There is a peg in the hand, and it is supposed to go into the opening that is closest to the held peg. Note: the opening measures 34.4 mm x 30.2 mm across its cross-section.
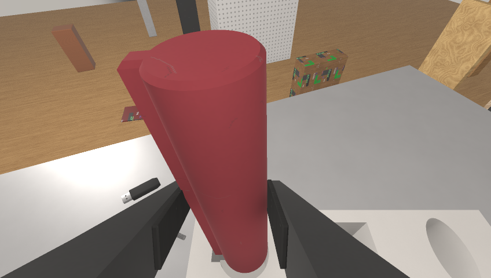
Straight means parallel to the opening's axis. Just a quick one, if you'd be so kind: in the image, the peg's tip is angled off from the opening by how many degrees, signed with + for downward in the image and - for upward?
+3.1°
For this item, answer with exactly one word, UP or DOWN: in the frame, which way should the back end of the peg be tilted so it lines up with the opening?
DOWN
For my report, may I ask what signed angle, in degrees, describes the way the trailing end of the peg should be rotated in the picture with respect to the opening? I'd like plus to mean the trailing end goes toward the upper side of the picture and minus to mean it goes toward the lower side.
-3.1°
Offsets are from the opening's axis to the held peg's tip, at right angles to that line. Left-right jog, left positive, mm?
0.9 mm
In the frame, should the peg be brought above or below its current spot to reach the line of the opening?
Below
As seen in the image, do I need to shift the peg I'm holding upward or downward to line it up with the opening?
downward
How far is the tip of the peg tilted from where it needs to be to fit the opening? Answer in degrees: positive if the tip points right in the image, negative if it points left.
+3.4°
